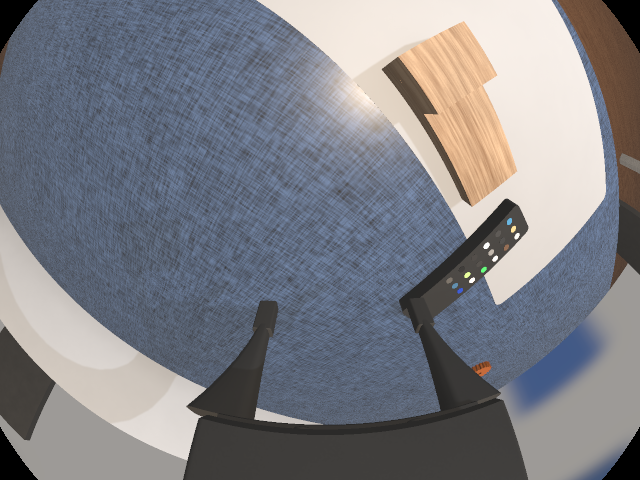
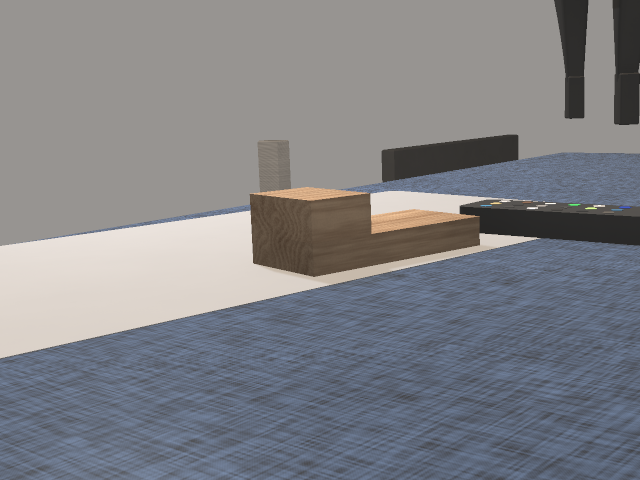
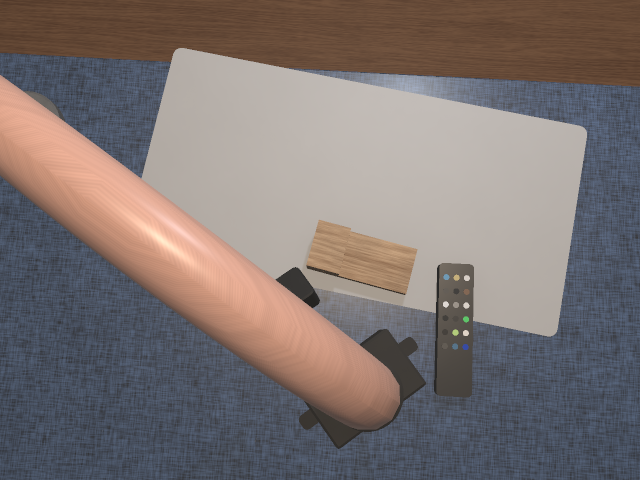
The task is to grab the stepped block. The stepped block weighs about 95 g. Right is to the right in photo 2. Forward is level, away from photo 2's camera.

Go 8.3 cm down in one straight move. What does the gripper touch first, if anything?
The table
